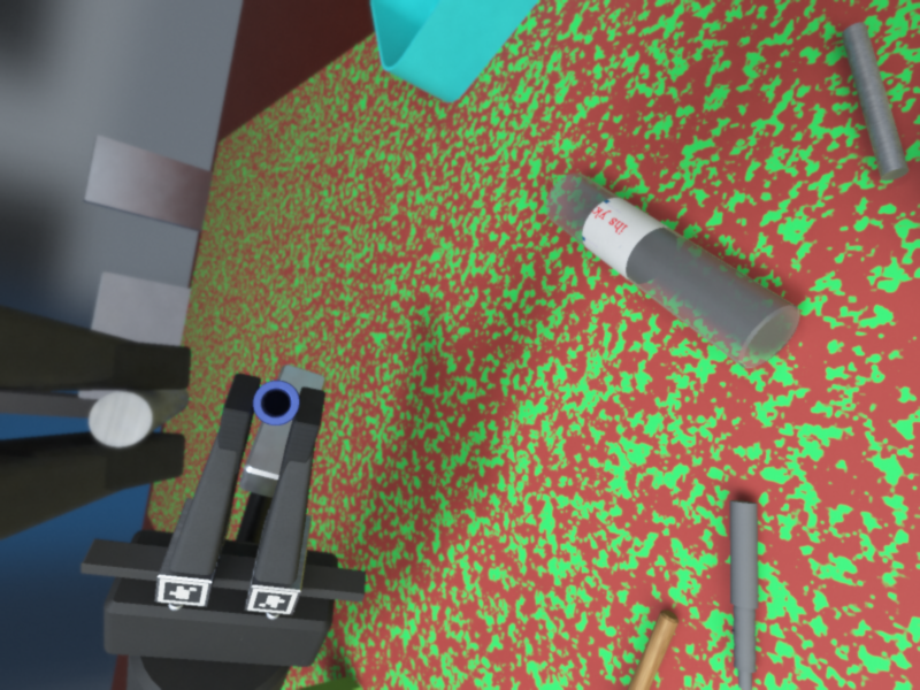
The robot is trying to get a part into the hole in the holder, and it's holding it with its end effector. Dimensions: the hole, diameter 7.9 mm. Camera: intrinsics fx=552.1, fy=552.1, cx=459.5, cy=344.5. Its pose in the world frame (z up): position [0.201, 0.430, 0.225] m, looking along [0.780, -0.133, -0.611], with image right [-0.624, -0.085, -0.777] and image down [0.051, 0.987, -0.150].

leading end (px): [171, 398]
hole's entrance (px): [276, 402]
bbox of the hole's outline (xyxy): [261, 388, 291, 417]
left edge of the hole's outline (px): [261, 402]
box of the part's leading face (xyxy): [154, 383, 189, 414]
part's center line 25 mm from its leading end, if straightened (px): [148, 397]
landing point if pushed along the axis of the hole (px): [179, 399]
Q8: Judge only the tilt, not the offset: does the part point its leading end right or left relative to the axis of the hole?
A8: left
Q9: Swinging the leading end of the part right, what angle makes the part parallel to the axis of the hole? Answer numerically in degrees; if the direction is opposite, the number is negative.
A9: 4
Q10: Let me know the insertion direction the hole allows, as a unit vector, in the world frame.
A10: [0.94, 0.00, -0.35]
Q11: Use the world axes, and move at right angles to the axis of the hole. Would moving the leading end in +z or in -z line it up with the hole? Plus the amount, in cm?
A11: 2.24 cm -z
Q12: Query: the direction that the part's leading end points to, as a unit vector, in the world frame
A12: [0.96, -0.05, -0.29]
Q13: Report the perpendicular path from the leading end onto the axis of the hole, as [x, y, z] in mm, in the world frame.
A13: [-8.4, -1.3, -22.4]
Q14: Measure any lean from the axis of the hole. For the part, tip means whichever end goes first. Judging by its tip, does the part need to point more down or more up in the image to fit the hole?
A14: down
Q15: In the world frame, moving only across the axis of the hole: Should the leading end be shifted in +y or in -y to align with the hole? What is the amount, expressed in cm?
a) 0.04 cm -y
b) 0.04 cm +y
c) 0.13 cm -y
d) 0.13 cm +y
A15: c
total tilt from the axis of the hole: 5°
